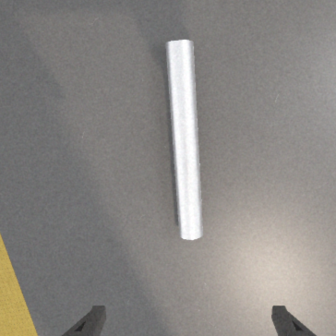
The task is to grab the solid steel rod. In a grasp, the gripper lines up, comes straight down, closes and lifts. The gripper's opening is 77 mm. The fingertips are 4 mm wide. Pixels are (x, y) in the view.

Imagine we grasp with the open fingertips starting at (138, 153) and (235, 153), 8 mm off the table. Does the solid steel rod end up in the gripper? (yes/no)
yes
